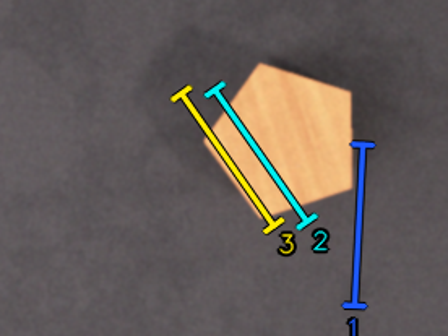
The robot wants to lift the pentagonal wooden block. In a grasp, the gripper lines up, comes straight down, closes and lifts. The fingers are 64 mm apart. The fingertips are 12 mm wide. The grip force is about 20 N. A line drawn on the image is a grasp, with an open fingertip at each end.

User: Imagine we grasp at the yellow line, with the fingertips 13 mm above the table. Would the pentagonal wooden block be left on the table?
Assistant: No.
